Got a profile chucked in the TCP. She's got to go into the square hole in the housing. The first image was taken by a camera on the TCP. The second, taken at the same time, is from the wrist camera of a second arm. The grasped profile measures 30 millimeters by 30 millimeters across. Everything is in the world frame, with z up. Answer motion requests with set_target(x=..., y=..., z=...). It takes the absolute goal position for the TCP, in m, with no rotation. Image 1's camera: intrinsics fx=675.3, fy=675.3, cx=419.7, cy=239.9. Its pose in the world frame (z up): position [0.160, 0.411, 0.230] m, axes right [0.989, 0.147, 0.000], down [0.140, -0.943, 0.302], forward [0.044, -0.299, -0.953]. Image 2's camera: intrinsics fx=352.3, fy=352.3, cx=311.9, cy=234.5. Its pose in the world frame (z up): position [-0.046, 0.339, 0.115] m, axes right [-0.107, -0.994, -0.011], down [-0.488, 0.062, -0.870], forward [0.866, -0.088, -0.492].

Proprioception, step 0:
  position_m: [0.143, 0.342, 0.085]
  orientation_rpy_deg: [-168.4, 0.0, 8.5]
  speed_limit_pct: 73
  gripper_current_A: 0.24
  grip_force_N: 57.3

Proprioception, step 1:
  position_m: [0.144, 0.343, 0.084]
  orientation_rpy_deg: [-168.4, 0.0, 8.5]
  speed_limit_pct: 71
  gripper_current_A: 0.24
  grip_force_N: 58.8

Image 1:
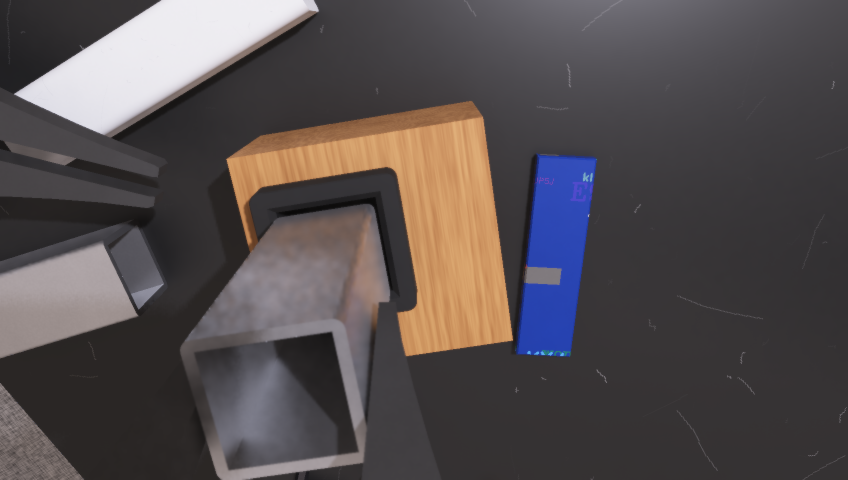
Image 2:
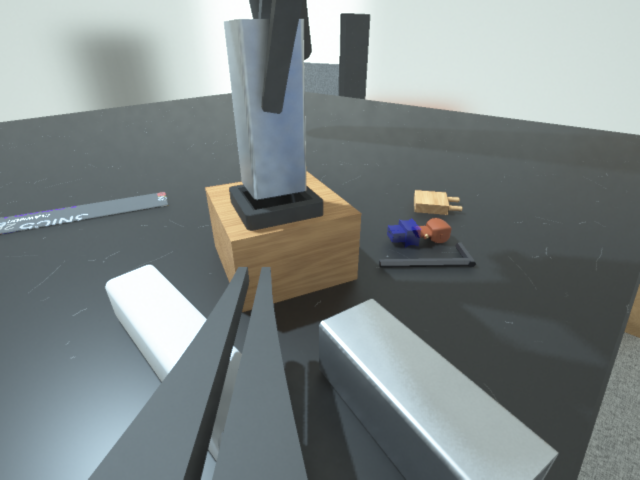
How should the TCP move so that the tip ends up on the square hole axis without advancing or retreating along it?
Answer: set_target(x=0.144, y=0.343, z=0.084)
